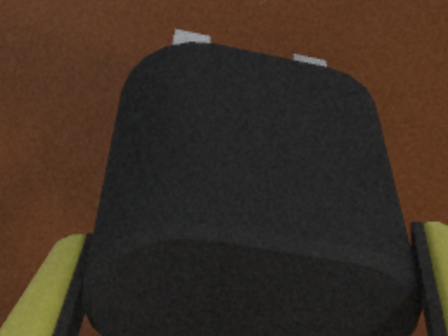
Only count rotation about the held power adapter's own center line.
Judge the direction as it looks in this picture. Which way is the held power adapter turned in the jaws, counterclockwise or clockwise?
Clockwise
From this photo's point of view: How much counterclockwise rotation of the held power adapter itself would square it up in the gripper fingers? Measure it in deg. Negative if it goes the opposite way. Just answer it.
19
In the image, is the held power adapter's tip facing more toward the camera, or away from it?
Away
